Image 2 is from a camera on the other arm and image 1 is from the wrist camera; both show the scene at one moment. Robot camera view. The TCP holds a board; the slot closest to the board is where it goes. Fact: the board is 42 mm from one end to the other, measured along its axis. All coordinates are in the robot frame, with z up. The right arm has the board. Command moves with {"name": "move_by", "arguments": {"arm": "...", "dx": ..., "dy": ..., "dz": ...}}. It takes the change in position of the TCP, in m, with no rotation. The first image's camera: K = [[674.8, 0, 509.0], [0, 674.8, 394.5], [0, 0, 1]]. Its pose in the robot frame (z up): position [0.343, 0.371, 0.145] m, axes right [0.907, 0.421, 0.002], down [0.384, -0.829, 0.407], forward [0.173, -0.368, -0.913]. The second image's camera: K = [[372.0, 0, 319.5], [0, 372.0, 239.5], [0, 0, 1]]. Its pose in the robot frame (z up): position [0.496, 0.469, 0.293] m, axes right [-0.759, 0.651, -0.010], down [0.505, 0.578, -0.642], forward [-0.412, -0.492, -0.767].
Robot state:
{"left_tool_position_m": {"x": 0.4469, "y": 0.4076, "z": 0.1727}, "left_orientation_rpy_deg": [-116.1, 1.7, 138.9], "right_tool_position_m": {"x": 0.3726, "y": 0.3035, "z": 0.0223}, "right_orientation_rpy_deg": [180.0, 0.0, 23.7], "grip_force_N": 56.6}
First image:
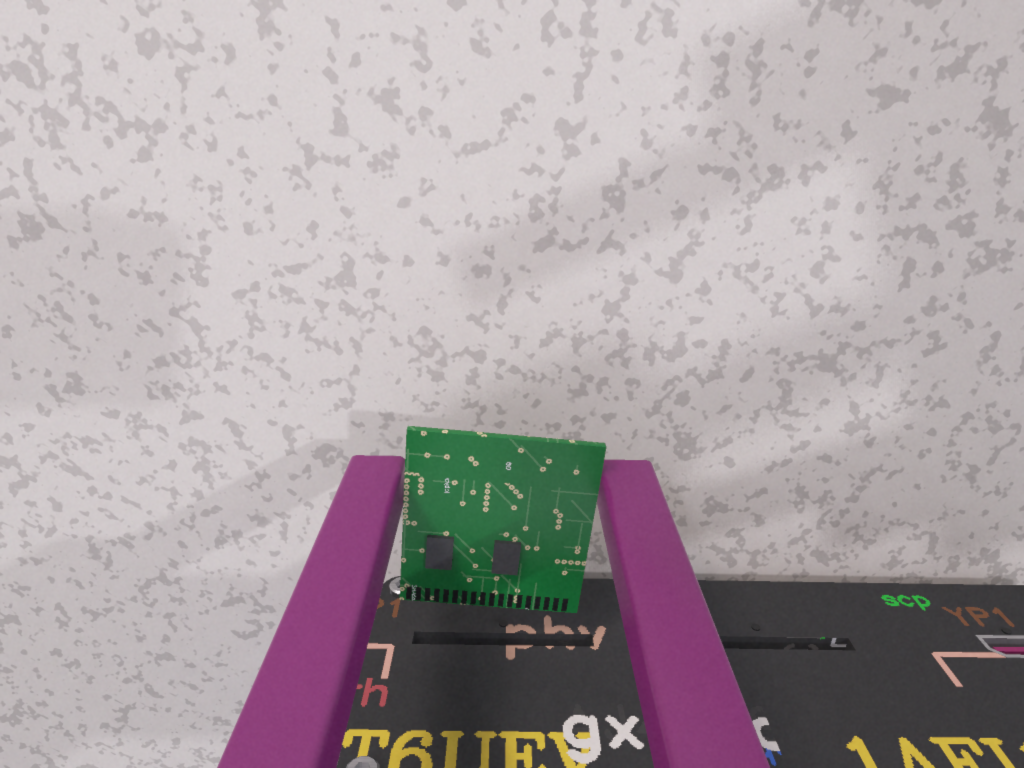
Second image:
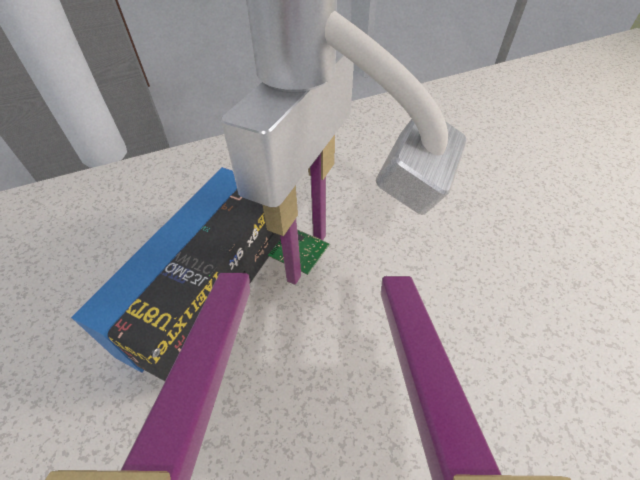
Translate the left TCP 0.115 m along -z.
{"name": "move_by", "arguments": {"arm": "left", "dx": 0.0000, "dy": 0.0000, "dz": -0.1150}}

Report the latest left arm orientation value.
[-116.1, 1.7, 138.9]

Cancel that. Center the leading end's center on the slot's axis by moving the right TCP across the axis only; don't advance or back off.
{"name": "move_by", "arguments": {"arm": "right", "dx": 0.0031, "dy": 0.0014, "dz": -0.0012}}
